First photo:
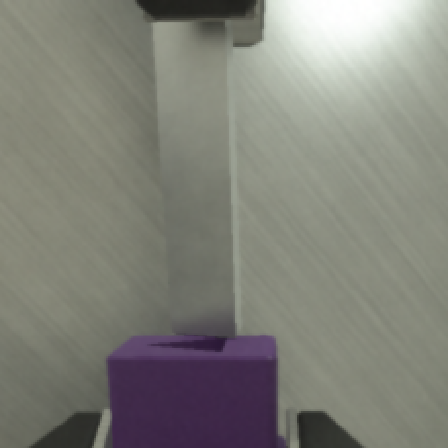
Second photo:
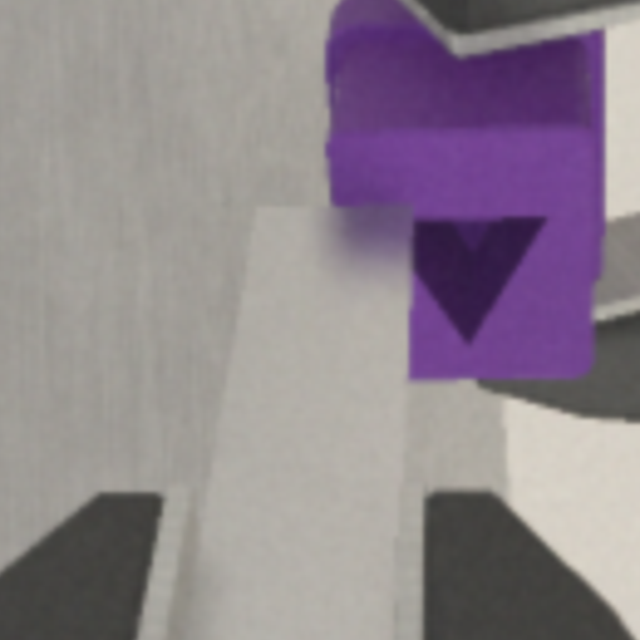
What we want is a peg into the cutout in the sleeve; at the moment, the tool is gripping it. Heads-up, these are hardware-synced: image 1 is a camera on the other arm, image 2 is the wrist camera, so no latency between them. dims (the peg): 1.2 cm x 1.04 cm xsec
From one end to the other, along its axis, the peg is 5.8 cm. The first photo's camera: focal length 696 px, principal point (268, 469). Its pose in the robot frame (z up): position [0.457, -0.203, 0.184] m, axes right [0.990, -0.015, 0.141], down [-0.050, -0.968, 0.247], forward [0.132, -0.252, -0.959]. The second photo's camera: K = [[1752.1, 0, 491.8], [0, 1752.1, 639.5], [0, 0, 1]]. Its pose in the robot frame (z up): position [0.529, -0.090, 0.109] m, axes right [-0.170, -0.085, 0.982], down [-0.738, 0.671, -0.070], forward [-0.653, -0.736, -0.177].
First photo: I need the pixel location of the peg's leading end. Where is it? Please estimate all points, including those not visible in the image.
(216, 333)
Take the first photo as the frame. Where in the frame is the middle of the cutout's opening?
(197, 344)
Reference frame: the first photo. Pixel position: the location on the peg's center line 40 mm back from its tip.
(203, 34)
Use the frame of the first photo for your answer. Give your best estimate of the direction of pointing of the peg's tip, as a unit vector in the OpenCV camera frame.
[0.02, 0.94, 0.35]
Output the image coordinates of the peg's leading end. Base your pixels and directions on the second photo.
(337, 244)
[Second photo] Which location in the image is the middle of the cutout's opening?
(464, 263)
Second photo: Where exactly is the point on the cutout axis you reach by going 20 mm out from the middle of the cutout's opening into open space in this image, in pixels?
(457, 407)
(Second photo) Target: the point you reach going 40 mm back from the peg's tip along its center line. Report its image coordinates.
(305, 576)
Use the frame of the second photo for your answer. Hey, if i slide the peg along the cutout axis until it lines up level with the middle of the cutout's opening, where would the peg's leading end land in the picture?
(337, 243)
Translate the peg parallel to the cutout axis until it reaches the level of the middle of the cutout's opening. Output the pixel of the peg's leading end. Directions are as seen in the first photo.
(216, 335)
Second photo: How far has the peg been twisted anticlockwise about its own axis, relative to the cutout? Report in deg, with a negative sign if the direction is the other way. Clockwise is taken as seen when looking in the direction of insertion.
-2.0
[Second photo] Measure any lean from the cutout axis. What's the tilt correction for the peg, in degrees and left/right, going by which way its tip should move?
1.8° right
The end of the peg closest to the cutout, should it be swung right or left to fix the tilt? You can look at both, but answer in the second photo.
It should be swung right.
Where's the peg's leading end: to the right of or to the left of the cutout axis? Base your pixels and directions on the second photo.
Left
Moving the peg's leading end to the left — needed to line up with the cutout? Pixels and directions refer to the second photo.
No
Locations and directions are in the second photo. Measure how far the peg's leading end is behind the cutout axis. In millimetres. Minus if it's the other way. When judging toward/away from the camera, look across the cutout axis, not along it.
-0.4
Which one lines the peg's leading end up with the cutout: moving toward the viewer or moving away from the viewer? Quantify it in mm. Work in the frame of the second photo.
Away, 0.4 mm
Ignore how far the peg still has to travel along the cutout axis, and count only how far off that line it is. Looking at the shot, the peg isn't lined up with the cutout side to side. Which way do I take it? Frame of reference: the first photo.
Left
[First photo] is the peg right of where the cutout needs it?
yes
